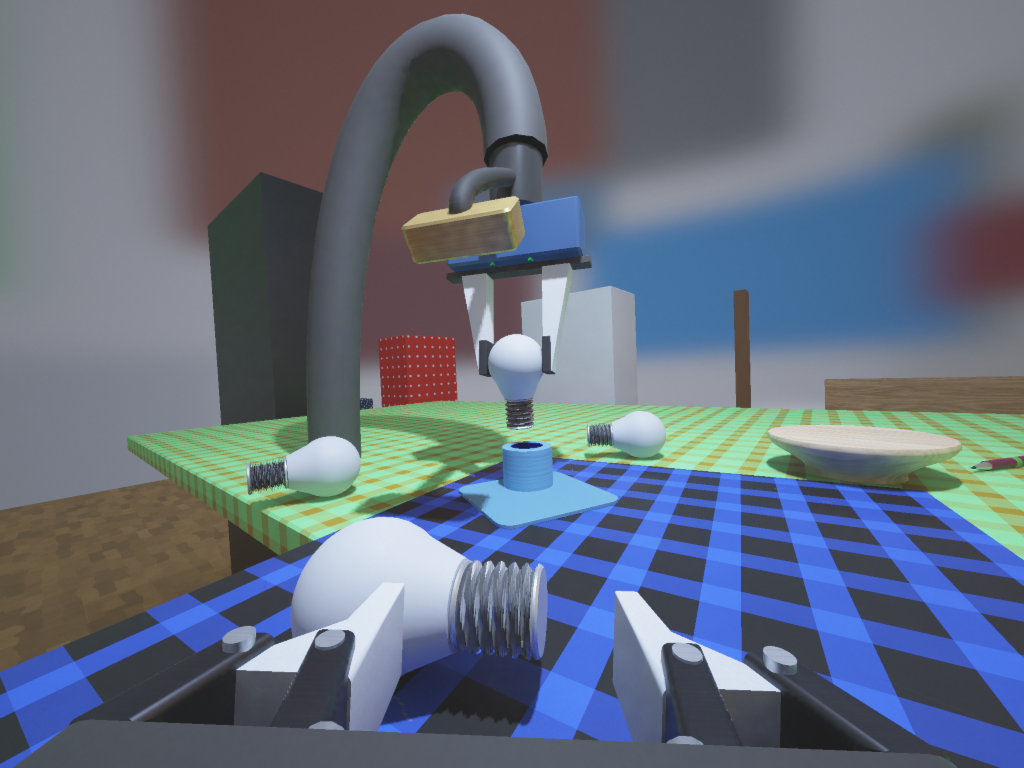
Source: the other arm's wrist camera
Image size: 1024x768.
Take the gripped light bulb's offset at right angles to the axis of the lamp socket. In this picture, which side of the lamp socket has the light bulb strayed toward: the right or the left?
It has strayed toward the left.
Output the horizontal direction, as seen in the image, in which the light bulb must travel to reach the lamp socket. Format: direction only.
right
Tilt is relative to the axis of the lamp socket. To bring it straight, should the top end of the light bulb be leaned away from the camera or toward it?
Lean it 4 degrees away from the camera.
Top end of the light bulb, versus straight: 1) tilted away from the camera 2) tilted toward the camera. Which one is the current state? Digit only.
2
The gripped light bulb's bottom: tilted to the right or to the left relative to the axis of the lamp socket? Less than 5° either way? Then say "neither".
neither
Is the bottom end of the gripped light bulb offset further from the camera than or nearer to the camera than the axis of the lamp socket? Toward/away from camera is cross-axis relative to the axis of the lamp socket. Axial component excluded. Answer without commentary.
Further
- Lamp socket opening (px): [526, 445]
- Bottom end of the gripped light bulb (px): [520, 426]
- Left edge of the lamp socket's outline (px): [510, 446]
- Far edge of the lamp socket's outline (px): [526, 442]
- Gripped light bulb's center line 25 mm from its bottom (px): [518, 398]
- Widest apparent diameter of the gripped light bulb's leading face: 27 px
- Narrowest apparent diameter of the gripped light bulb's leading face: 6 px
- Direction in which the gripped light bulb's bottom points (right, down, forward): [0.06, 0.99, 0.10]
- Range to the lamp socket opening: 32.1 cm
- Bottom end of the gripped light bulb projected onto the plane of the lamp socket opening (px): [521, 441]
